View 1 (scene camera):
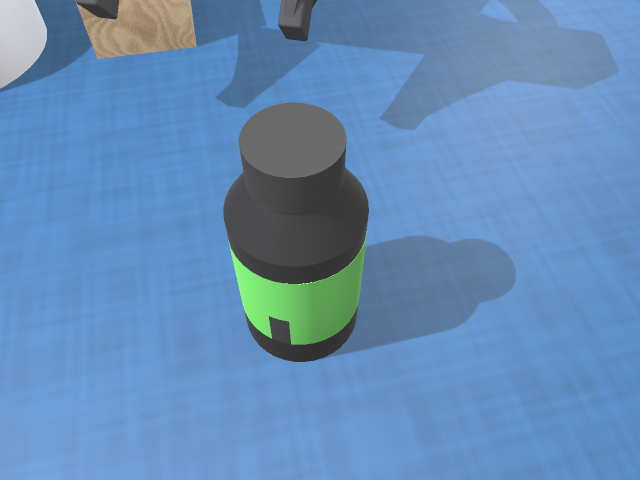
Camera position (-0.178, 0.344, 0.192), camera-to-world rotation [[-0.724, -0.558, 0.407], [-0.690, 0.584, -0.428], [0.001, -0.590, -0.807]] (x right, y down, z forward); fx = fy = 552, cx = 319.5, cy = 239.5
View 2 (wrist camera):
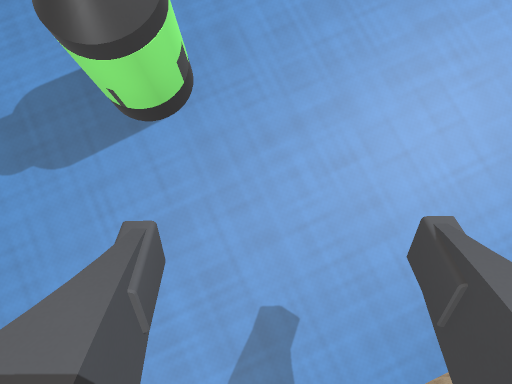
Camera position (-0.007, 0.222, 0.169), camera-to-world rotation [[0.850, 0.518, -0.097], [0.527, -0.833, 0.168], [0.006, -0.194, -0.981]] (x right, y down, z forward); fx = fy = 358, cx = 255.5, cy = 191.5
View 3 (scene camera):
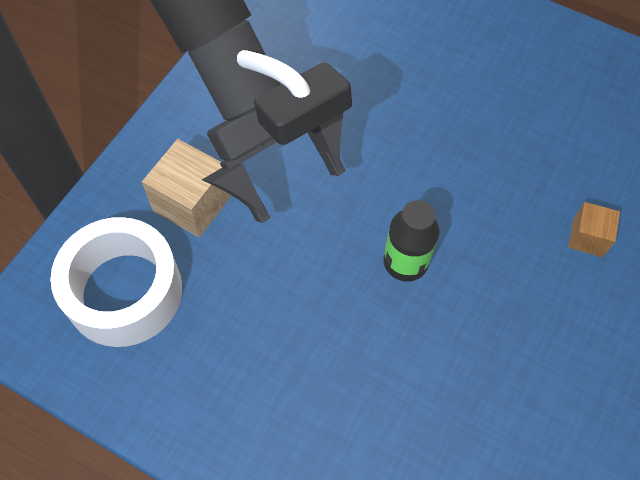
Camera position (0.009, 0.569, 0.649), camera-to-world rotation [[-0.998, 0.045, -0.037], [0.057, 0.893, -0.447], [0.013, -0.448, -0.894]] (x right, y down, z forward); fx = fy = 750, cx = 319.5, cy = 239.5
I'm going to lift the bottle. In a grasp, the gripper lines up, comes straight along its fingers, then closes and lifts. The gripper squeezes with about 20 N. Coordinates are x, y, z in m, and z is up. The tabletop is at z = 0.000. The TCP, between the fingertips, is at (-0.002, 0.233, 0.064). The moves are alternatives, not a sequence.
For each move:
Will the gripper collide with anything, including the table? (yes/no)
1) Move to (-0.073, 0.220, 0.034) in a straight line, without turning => no
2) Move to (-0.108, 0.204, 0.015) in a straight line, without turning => no
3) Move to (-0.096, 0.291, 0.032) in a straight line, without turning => yes
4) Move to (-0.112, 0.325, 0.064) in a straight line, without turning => yes
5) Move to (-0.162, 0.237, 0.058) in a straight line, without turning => yes
